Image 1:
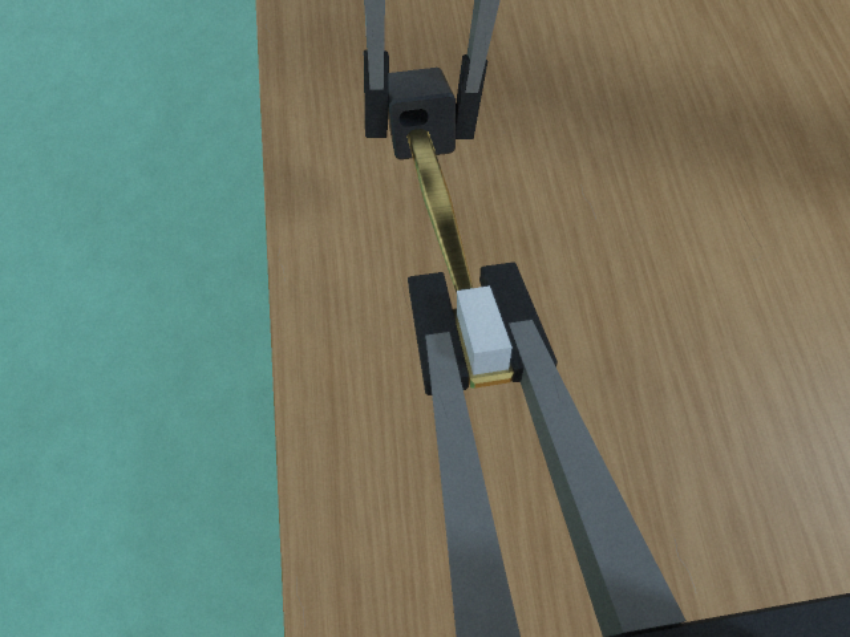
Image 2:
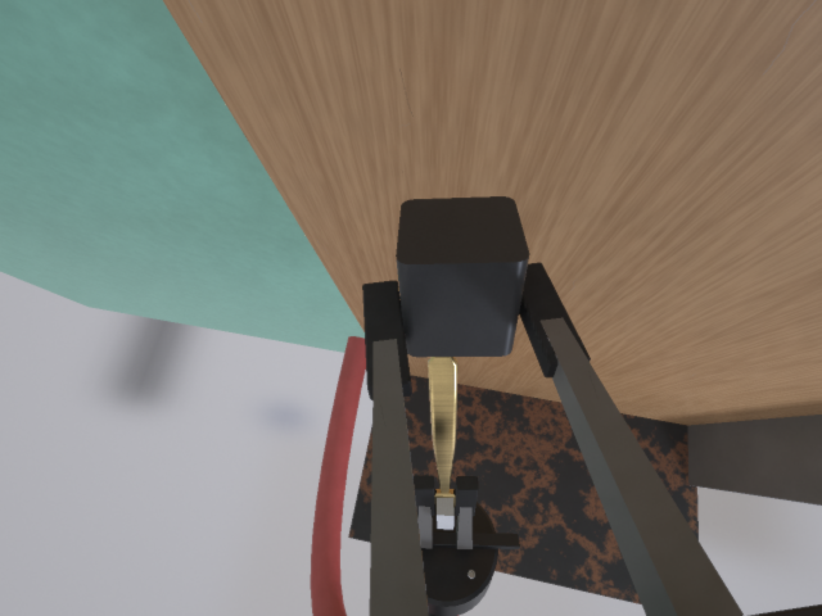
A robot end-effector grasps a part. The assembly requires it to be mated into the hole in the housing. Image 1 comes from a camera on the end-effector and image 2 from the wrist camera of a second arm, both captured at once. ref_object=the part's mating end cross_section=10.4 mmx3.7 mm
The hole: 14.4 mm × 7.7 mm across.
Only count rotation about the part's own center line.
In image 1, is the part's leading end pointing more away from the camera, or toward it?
away
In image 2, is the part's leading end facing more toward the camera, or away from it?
toward
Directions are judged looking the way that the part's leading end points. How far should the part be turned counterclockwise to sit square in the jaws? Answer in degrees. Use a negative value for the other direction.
0
